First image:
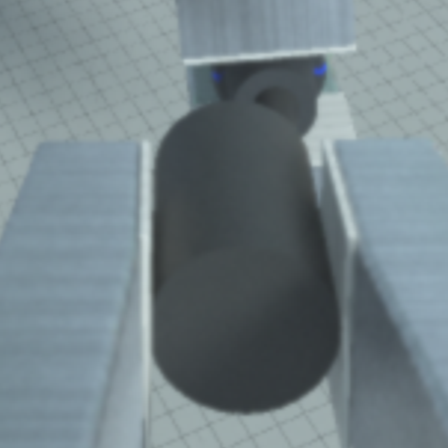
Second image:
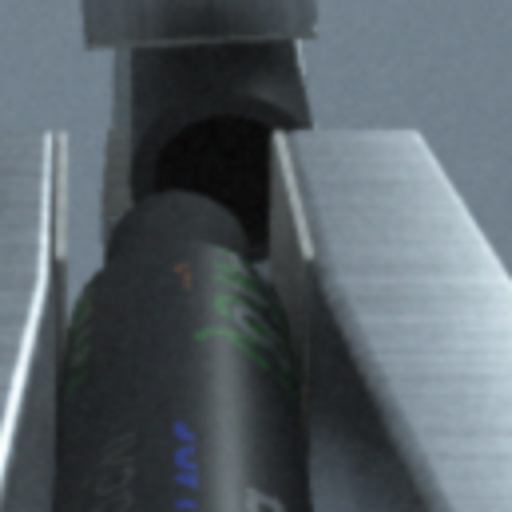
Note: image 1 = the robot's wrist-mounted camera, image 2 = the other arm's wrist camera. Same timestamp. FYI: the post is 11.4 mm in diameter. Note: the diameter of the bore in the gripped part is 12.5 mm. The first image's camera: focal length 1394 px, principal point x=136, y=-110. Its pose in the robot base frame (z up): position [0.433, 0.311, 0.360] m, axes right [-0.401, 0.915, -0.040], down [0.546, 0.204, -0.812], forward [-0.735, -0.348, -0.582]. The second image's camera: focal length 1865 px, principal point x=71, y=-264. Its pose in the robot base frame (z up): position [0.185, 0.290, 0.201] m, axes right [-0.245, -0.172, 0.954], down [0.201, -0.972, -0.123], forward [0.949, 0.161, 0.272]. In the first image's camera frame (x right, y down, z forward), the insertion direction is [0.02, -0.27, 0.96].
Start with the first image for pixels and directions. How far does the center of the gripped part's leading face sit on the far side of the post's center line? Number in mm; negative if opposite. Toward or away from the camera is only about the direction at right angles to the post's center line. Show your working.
The first image: leading end at x=232, y=171, post at x=280, y=133
The second image: leading end at x=226, y=183, post at x=177, y=211
Let g be the gap along the axis, d the offset away from the first image's camera, and s the offset to the right in the first image
s ≈ -5.8 mm
In the first image it looks 3.0 mm out along the axis: 0.44 g + 0.9 d + 0.04 s = 3.0
In the second image it looks 4.1 mm across the axis (right is positive): -1.0 d + 0.08 s = 4.1
Solving: g = 16.7 mm, d = -4.6 mm
So: -4.6

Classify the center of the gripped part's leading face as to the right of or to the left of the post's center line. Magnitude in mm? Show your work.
Leading end at x=232, y=171, post at x=280, y=133
Gap along the axis ≈ 16.7 mm
Pushed straight on, it lands at x=225, y=103
Its miss has a component of 50.0 px to the left
Scale that way ≈ 8.68 px/mm
Offset = 50.0 / 8.68 = 5.8 mm
So: Left, 5.8 mm
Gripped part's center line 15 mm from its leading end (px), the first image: x=238, y=248
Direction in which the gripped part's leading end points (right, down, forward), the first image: [0.03, -0.29, 0.96]
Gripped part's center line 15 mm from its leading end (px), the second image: x=218, y=109
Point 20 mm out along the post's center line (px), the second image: x=175, y=99
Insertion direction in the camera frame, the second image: [-0.05, 0.23, -0.97]
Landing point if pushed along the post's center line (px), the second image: x=233, y=284

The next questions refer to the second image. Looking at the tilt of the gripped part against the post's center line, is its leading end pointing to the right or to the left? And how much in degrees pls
Right, 1 degree
